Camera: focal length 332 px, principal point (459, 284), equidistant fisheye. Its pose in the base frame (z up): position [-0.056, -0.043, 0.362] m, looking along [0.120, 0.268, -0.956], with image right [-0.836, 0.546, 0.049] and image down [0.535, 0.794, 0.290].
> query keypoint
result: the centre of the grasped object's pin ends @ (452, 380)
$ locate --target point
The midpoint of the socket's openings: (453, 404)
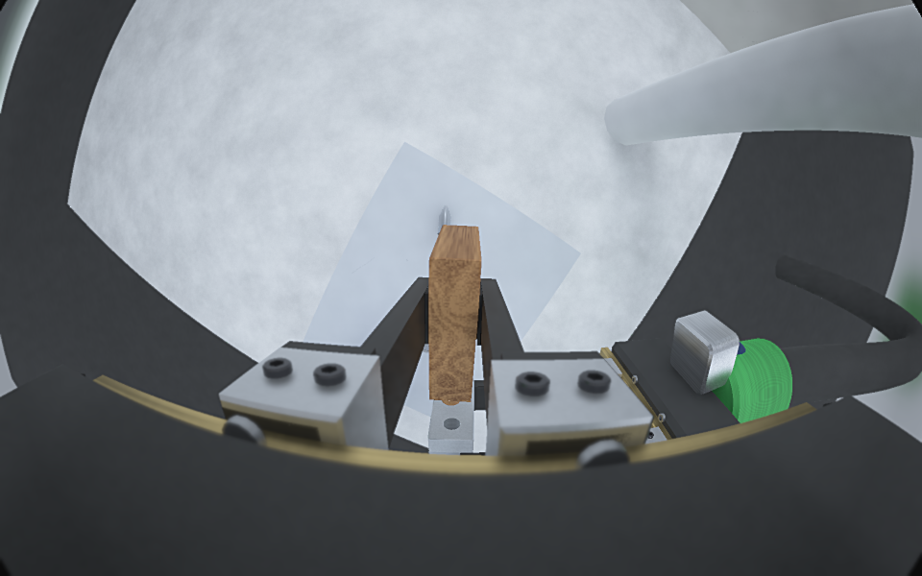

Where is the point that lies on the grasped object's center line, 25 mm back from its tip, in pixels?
(454, 328)
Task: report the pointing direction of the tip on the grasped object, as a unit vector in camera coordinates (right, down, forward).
[-0.04, 0.92, 0.38]
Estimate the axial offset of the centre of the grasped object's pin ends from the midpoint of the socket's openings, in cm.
2.1
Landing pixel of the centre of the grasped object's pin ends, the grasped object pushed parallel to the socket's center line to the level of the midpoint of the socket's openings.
(452, 415)
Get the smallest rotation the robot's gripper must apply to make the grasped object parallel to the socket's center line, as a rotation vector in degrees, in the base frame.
[1, 0, 2]
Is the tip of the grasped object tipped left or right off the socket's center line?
Left
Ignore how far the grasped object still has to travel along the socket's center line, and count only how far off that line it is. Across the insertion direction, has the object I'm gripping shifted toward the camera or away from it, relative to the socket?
It has shifted toward the camera.
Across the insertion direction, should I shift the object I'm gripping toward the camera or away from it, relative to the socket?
I should shift it away from the camera.
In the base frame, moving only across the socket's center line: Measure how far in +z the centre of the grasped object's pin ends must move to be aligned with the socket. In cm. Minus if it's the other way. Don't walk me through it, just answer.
-0.7
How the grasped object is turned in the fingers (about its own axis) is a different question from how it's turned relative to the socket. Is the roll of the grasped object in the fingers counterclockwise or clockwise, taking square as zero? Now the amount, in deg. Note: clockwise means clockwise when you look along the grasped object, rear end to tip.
0°
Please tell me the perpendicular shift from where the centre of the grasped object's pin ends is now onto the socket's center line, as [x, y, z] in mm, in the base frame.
[-0.7, -0.2, -7.3]
